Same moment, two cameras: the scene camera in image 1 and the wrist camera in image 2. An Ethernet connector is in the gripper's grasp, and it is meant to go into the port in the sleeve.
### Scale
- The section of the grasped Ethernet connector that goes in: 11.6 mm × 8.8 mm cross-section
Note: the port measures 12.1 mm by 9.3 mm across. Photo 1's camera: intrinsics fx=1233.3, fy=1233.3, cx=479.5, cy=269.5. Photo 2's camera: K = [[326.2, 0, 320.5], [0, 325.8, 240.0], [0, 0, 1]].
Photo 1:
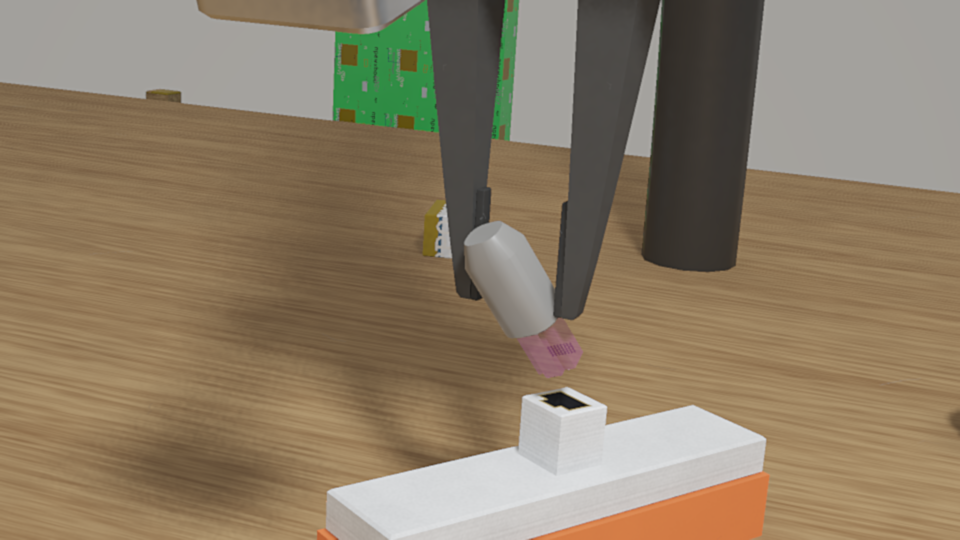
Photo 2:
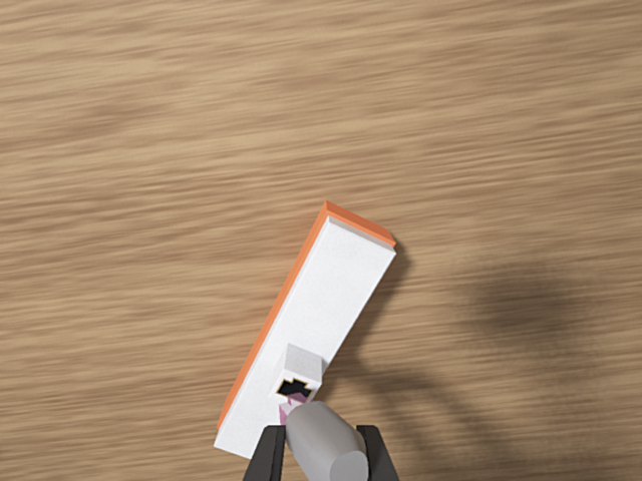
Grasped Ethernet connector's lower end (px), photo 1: (561,363)
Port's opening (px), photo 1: (564,400)
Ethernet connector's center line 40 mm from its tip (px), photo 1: (489,244)
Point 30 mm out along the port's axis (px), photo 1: (573,293)
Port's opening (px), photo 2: (294,391)
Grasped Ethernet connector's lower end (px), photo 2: (294,409)
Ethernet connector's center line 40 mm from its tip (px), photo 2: (342,466)
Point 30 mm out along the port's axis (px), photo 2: (287,465)
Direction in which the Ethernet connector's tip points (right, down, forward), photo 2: [-0.38, 0.12, 0.92]
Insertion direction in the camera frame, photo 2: [0.00, -0.33, 0.94]
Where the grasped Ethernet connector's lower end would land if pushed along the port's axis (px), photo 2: (296,387)
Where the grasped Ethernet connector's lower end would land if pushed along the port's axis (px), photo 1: (558,402)
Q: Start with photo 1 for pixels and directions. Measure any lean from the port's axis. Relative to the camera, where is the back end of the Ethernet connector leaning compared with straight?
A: Toward the camera
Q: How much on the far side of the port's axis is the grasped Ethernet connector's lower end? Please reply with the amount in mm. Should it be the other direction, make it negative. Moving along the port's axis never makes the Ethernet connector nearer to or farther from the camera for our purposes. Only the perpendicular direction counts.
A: -2
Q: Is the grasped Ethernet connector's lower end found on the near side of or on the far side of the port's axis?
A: Near side
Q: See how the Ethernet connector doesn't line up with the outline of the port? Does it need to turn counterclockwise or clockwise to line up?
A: clockwise
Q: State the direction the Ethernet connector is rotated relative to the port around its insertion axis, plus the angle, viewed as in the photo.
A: counterclockwise, 26°
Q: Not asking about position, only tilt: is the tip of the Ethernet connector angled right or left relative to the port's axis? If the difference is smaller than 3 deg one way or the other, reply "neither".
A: Right
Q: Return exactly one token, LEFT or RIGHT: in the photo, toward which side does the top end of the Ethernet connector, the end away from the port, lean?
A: LEFT
